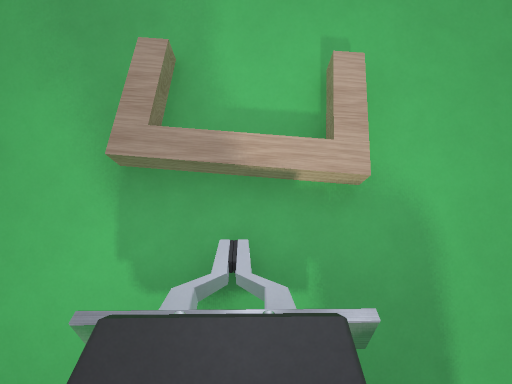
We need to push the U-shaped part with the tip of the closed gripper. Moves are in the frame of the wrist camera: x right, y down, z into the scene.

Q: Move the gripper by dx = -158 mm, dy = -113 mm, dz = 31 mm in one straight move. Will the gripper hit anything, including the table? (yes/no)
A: yes

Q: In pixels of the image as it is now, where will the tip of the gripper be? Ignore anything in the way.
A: (13, 76)

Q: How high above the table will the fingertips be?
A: 8 mm
